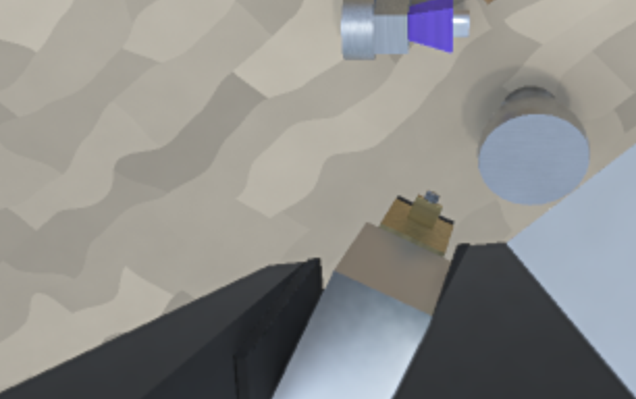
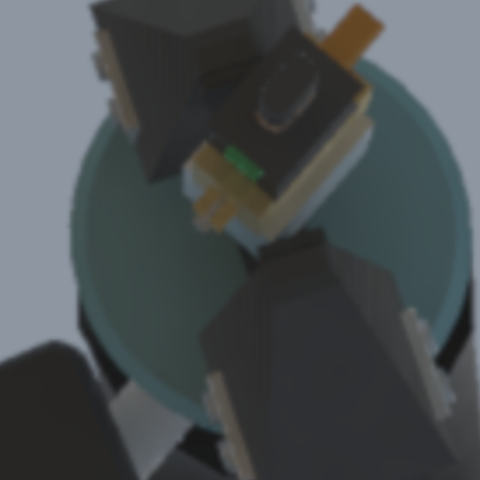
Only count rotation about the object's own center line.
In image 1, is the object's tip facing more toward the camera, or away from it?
Away
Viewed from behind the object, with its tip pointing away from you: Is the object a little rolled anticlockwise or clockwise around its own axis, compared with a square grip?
Clockwise
